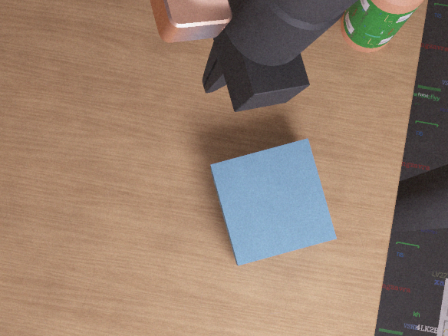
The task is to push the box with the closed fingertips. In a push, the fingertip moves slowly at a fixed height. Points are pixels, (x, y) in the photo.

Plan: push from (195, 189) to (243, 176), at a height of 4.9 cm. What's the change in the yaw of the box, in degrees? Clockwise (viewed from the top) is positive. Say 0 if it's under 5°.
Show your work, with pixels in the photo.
In the photo, it goes mostly right.
The center of mass is at (270, 203).
The push's line passes above the center of mass.
Pushing right, above the center of mass, turns it clockwise.
Answer: 17
